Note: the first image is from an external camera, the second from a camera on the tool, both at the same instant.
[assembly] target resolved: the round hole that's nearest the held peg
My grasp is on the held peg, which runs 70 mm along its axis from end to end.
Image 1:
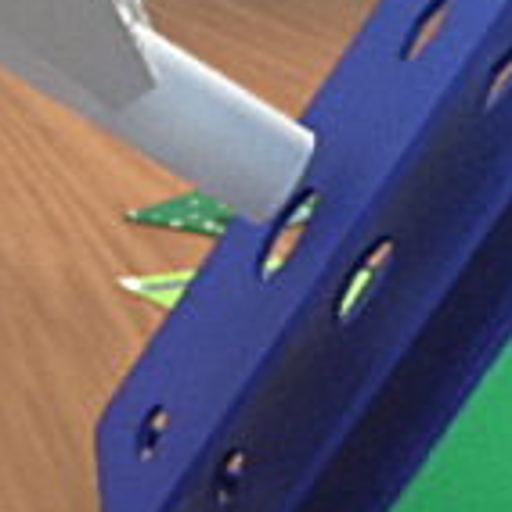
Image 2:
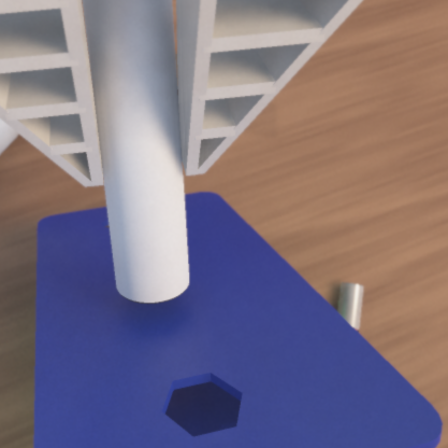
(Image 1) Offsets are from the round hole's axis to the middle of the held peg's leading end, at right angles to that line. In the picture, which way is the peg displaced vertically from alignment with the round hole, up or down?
Up

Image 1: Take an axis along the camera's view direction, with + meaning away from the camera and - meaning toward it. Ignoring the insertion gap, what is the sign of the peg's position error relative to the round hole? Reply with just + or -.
-

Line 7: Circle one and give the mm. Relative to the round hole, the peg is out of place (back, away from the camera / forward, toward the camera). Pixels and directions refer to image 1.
Forward, toward the camera, 2.4 mm

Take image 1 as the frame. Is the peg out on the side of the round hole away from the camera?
No
